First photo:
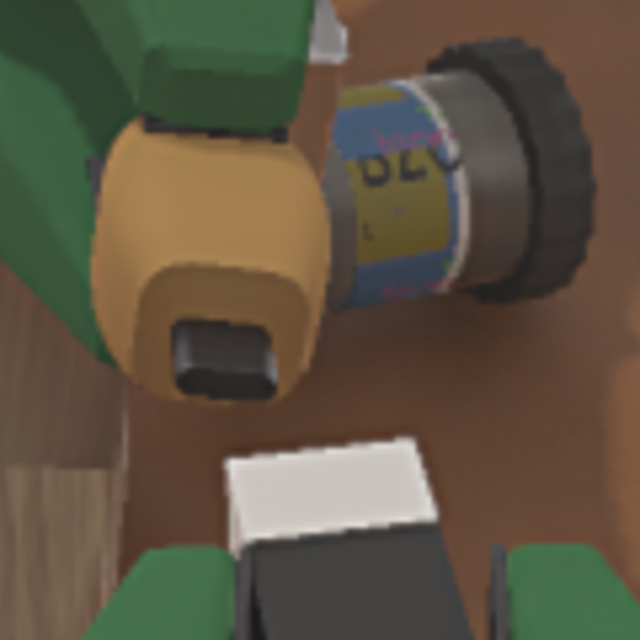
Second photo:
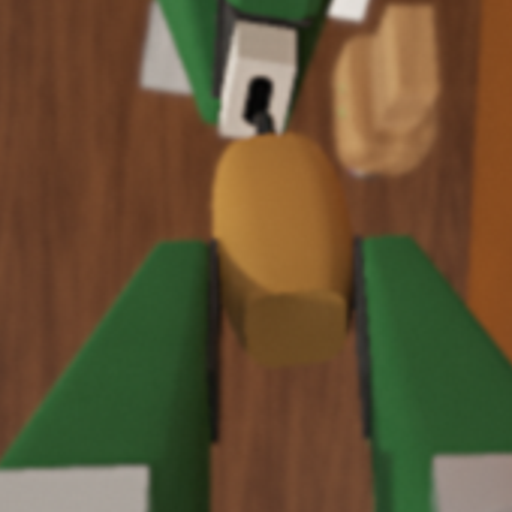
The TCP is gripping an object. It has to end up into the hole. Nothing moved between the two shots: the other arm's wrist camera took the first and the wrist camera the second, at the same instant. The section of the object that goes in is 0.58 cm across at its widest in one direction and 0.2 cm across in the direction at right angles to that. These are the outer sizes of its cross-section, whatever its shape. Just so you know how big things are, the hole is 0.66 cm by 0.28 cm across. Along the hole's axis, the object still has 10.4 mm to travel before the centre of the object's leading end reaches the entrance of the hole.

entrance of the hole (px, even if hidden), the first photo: [321, 494]
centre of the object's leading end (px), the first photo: [227, 385]
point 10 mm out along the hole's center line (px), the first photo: [291, 382]
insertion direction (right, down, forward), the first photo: [0.22, 0.66, -0.72]
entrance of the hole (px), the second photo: [258, 101]
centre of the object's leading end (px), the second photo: [264, 133]
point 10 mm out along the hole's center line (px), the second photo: [258, 159]
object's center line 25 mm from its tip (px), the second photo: [295, 322]
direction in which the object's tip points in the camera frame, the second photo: [-0.17, -0.73, 0.66]
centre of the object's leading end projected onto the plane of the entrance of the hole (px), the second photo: [264, 73]
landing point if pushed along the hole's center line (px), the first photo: [254, 502]
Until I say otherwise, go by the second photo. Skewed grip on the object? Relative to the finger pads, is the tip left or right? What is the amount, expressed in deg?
left, 6 degrees
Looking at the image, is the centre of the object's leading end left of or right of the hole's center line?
right
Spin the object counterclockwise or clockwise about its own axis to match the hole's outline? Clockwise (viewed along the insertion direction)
clockwise
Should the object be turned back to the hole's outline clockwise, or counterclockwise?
clockwise
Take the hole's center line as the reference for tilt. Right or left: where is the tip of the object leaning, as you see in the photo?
left
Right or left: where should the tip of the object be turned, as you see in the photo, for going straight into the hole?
right
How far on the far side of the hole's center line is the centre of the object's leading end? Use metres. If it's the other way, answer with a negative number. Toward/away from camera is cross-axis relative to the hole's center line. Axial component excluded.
-0.0035
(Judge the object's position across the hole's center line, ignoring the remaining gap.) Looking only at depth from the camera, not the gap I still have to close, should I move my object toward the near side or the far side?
Toward the far side.
